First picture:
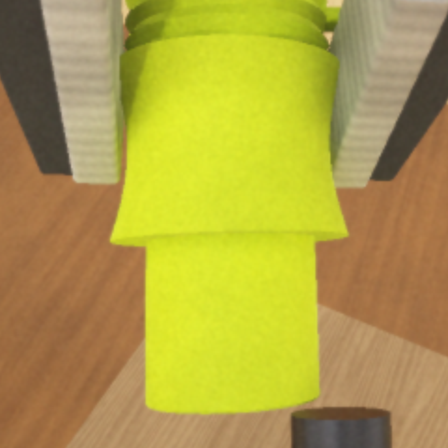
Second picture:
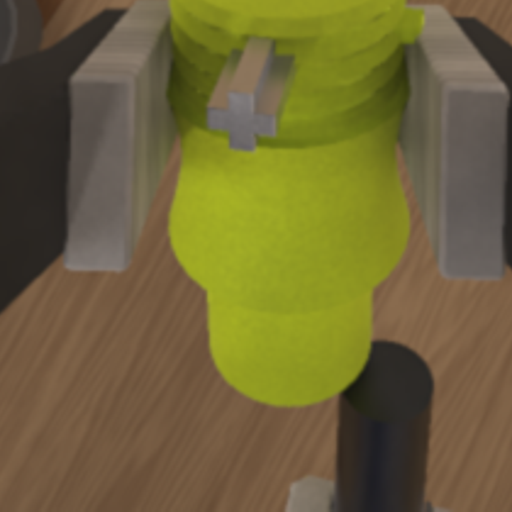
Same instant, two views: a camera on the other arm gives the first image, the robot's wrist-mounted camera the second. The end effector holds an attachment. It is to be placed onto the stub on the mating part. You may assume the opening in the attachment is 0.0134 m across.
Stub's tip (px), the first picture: [340, 413]
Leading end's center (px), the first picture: [233, 399]
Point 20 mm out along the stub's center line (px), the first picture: [337, 250]
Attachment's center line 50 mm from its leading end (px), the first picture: [228, 26]
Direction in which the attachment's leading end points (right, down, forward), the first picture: [0.04, 0.98, -0.18]
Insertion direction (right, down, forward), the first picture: [0.01, 0.98, -0.20]
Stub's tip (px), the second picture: [386, 379]
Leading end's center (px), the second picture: [290, 334]
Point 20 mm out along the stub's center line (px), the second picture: [394, 257]
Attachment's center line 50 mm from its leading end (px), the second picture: [287, 17]
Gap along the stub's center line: 1.4 mm
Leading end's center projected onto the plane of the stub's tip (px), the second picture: [290, 342]
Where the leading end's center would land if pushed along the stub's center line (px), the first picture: [233, 411]

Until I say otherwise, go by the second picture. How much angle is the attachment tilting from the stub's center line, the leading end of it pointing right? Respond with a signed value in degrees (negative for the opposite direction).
1

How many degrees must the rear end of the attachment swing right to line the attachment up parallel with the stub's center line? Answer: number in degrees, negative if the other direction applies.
1

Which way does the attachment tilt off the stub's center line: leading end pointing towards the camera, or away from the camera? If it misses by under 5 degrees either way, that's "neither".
neither

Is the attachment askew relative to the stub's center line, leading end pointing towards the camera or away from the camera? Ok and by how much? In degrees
Away, 1 degree

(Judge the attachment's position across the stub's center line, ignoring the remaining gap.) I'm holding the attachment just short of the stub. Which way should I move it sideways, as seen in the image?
Right.

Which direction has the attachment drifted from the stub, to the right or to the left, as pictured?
It has drifted to the left.

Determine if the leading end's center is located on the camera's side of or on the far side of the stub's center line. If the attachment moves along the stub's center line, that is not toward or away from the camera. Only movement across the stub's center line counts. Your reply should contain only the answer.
Far side

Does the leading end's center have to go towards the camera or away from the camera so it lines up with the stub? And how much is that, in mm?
Towards, 4.6 mm
